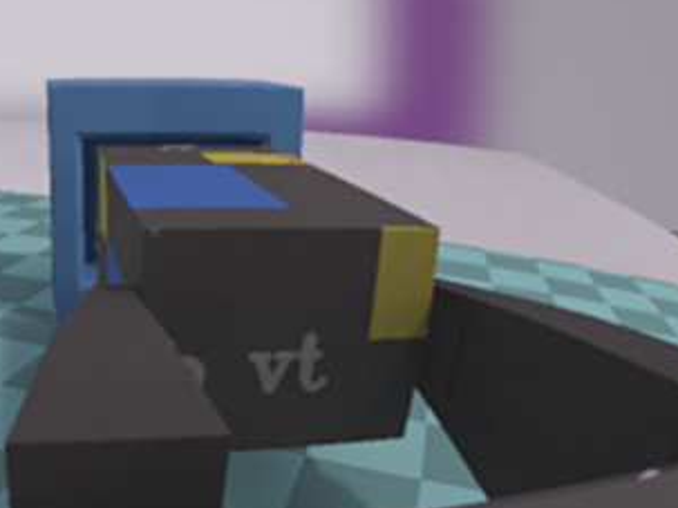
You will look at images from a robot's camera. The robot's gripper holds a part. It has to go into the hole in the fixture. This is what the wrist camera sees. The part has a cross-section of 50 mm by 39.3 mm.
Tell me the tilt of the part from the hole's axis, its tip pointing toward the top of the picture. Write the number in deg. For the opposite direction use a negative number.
0.0

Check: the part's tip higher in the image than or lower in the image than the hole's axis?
higher

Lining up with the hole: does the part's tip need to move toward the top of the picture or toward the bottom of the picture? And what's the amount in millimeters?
2.4 mm down

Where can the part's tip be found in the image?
(186, 216)

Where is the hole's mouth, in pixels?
(174, 211)

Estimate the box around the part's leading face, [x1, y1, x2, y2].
[95, 146, 274, 285]

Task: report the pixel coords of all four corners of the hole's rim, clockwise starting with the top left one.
(82, 139), (264, 139), (257, 279), (84, 283)

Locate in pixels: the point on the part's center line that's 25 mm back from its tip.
(206, 239)

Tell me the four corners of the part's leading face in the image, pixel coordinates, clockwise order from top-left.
(95, 146), (274, 147), (266, 281), (97, 285)

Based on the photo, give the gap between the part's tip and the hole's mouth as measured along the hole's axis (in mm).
16.7

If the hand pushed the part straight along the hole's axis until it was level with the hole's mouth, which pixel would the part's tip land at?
(175, 203)

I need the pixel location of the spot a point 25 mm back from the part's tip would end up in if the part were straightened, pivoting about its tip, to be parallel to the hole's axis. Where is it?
(206, 239)
